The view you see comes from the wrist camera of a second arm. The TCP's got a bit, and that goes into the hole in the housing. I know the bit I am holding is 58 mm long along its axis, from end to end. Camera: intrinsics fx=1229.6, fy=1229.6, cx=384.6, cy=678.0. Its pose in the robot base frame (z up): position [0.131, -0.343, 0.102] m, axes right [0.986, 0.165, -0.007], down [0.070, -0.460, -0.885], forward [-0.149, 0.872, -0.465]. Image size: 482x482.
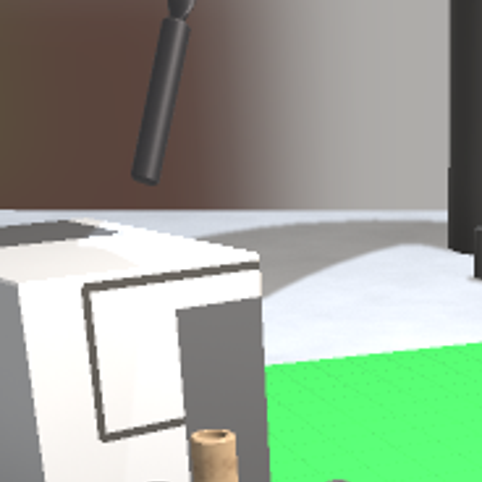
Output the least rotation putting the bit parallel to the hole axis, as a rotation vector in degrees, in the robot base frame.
[19, -12, 0]
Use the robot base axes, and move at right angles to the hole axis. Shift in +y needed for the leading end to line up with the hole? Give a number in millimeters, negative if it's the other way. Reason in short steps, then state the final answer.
Move right ≈ 8.4 mm, along [0.95, 0.32, 0.00]
Move away from the camera ≈ 2.0 mm, along [-0.32, 0.95, 0.00]
y: 8.4 × 0.32 + 2.0 × 0.95 = 4.6 mm
Answer: 4.6
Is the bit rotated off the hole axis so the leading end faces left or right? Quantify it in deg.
left, 17°
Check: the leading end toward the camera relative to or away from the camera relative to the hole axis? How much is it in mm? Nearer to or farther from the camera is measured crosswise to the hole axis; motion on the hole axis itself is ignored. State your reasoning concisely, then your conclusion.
Leading end at [144, 182], hole at [212, 435]
Gap along the axis ≈ 44.8 mm
Pushed straight in, it lands at [167, 440]
Its miss has a component of 3.1 px toward the camera
Scale that way ≈ 1.54 px/mm
Offset = 3.1 / 1.54 = 2.0 mm
Answer: toward, 2.0 mm
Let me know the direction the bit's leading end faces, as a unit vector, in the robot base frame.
[-0.20, -0.33, -0.92]
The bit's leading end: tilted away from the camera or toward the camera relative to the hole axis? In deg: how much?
toward, 15°
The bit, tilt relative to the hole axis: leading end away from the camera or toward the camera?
toward
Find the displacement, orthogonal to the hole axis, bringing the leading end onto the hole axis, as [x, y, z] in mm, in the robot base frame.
[7.3, 4.6, 0.0]
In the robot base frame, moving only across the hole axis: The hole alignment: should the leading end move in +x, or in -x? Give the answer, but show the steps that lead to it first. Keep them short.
Move right ≈ 8.4 mm, along [0.95, 0.32, 0.00]
Move away from the camera ≈ 2.0 mm, along [-0.32, 0.95, 0.00]
x: 8.4 × 0.95 + 2.0 × -0.32 = 7.3 mm
Answer: +x
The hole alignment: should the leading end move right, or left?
right
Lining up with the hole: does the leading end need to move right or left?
right
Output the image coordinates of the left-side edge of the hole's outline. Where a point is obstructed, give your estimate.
[197, 435]
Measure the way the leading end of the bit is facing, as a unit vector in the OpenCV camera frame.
[-0.24, 0.95, 0.17]
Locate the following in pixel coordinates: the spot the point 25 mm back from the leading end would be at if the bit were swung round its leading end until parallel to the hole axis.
[128, 14]
